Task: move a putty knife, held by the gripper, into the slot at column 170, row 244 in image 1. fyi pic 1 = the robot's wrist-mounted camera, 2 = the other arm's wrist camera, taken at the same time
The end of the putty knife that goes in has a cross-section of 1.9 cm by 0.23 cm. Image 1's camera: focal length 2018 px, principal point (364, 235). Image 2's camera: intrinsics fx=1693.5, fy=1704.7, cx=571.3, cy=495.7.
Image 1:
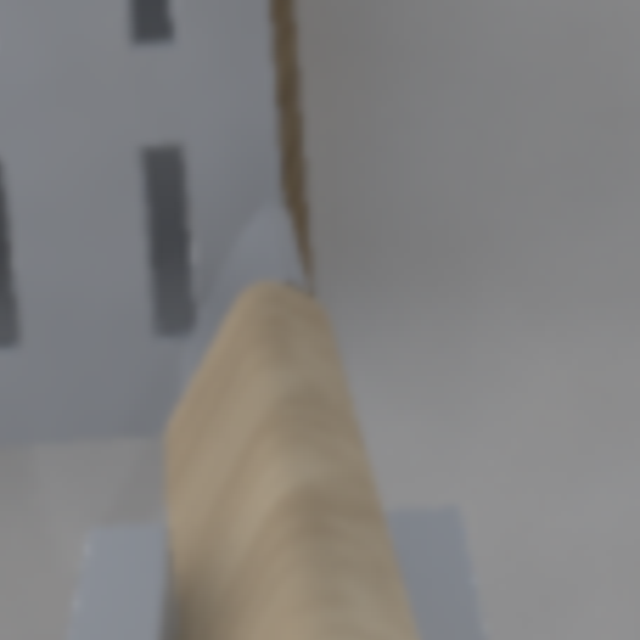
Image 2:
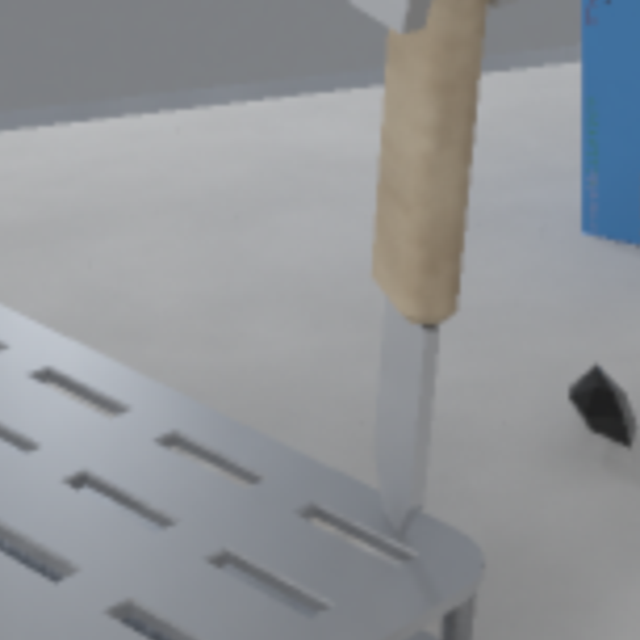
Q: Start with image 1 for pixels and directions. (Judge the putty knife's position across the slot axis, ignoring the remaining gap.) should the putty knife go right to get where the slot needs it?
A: no

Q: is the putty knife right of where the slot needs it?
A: yes

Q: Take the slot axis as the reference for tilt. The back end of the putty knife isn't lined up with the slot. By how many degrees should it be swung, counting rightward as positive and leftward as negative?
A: -2°

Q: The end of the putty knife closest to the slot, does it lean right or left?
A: It leans left.

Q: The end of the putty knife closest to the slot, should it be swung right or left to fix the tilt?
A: It should be swung right.

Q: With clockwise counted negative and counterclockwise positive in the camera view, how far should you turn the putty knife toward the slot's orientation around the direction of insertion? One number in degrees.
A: +32°

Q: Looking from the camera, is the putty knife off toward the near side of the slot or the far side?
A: Far side

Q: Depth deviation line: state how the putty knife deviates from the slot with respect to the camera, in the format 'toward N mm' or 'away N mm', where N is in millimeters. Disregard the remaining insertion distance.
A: away 1.5 mm
